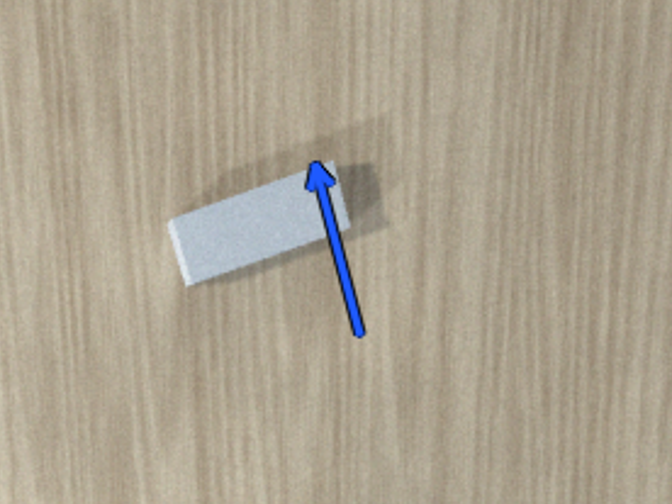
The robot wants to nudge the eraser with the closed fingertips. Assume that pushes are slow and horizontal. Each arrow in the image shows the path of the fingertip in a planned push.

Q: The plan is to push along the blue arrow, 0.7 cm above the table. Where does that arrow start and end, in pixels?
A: From [359, 333] to [315, 166]

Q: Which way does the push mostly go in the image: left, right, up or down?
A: up

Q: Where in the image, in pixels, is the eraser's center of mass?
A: [256, 225]

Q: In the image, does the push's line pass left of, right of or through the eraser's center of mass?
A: Right of it

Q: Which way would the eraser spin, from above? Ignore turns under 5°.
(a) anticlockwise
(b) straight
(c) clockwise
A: a
